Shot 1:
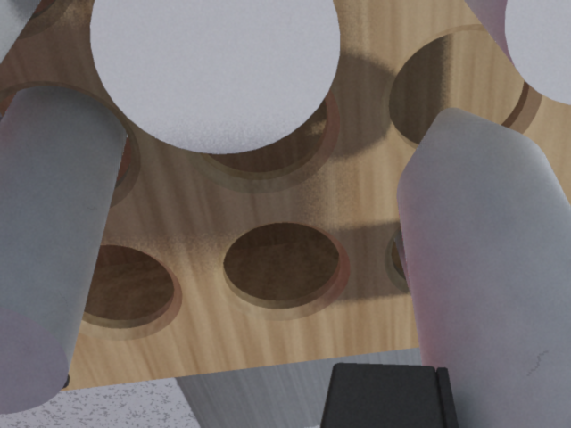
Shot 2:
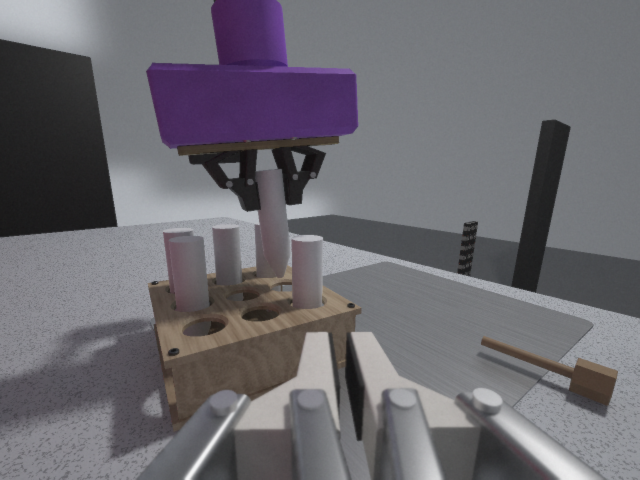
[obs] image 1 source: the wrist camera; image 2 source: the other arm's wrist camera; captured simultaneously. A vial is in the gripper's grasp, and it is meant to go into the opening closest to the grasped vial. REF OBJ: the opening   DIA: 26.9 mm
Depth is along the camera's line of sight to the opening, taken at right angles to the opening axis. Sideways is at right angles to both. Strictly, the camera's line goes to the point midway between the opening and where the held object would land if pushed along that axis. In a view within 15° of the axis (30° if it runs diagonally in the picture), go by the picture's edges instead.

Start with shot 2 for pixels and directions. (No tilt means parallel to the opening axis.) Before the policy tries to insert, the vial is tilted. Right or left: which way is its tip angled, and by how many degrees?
Right, 6 degrees
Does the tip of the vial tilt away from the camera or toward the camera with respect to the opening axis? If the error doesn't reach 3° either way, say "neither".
neither
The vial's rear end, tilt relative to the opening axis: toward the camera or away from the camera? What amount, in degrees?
toward, 2°
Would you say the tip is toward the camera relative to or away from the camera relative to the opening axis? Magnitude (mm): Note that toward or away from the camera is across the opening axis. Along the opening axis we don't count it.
toward, 1 mm
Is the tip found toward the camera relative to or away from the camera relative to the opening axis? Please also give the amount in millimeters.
toward, 1 mm
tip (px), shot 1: [451, 121]
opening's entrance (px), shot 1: [461, 102]
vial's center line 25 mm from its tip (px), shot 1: [478, 208]
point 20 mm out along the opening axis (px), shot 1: [494, 161]
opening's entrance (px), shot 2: [285, 285]
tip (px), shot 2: [280, 276]
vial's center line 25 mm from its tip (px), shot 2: [277, 249]
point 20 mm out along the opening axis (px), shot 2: [285, 263]
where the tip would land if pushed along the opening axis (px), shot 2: [280, 285]
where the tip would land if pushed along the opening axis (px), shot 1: [440, 99]
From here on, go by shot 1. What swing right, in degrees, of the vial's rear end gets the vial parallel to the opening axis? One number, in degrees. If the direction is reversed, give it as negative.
5
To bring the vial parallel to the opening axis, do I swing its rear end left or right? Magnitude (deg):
right, 5°
